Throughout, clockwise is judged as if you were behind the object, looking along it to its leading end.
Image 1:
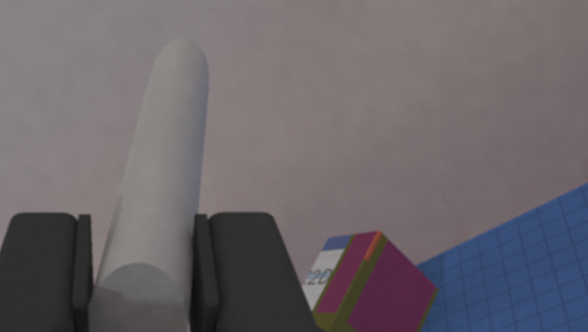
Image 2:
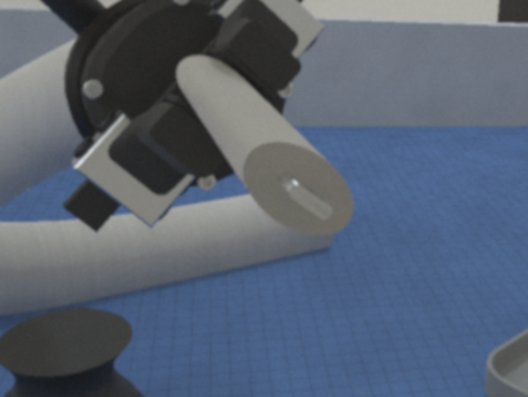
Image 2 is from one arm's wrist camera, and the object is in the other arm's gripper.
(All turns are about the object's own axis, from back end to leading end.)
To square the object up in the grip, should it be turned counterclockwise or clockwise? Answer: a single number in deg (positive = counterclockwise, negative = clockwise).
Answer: 5
